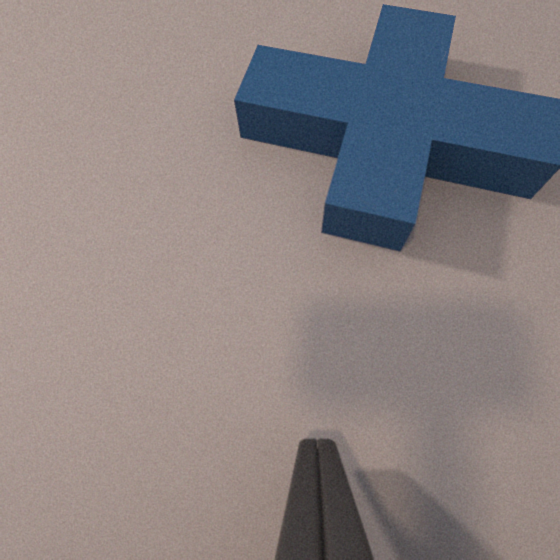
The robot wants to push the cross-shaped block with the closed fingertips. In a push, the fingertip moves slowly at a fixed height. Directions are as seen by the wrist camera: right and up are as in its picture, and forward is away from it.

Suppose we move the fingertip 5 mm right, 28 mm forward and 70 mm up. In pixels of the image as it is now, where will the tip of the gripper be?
[325, 172]

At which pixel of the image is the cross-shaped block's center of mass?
[391, 120]

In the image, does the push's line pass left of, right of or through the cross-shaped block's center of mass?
Left of it

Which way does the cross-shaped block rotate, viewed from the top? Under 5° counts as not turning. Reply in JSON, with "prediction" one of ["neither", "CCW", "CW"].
{"prediction": "CW"}
